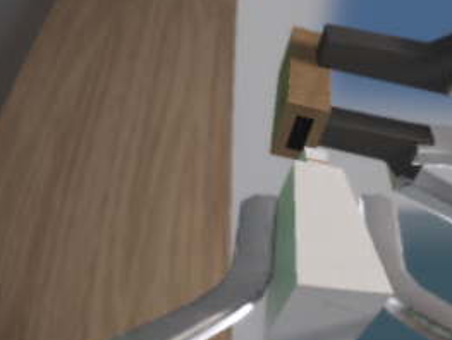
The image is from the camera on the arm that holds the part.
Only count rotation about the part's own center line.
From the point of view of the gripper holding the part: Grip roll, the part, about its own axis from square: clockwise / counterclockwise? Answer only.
Clockwise

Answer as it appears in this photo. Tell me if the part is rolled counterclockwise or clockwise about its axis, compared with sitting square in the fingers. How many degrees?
Clockwise, 20 deg

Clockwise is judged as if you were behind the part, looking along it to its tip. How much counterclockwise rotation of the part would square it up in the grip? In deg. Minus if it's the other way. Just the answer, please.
20

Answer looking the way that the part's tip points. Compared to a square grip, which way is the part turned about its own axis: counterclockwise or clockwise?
Clockwise
